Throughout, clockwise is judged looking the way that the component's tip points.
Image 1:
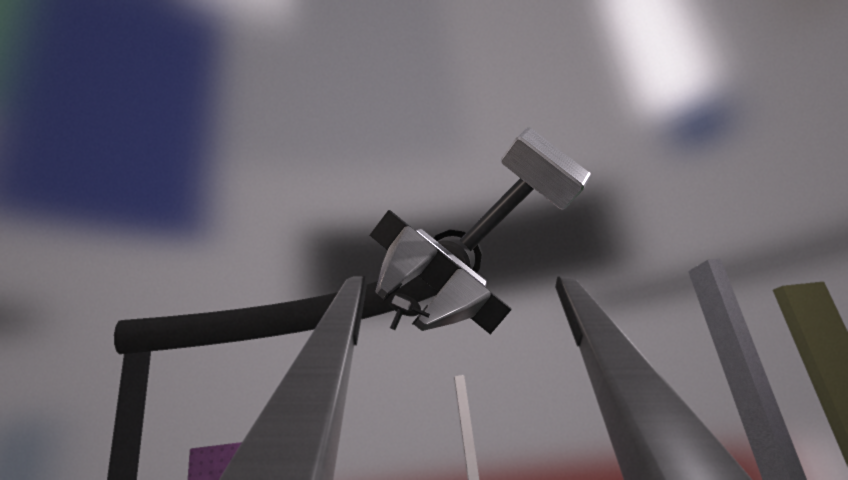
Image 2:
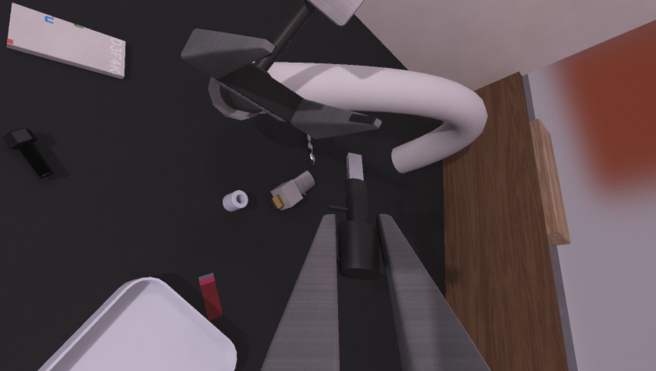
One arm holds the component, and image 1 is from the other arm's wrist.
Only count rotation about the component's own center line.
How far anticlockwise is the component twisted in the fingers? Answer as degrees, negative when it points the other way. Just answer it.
-16

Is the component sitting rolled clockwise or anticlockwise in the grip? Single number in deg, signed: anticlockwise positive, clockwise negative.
-16
